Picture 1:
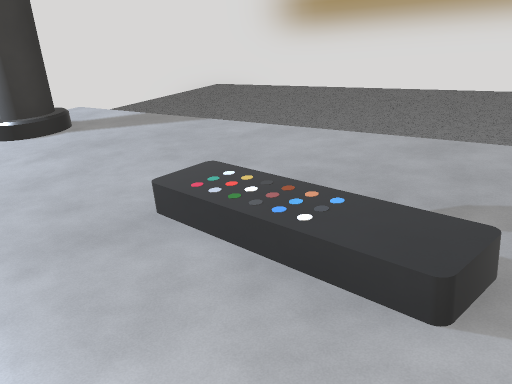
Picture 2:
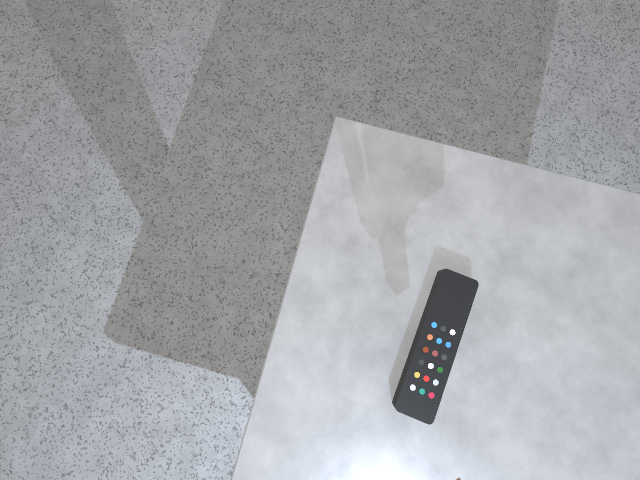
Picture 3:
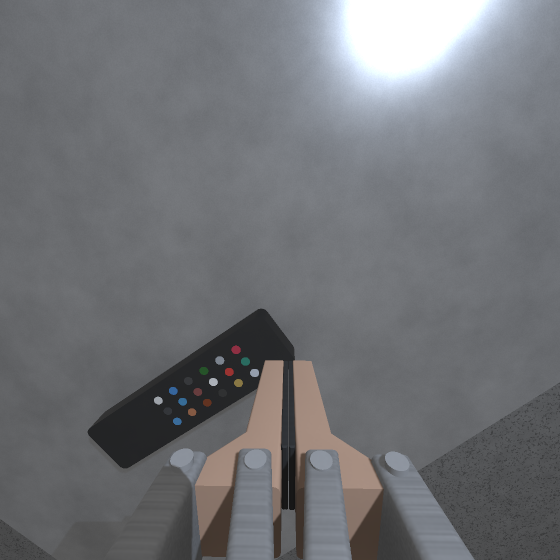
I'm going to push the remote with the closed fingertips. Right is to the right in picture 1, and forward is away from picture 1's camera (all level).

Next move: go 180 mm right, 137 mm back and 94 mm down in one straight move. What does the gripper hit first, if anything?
Nothing
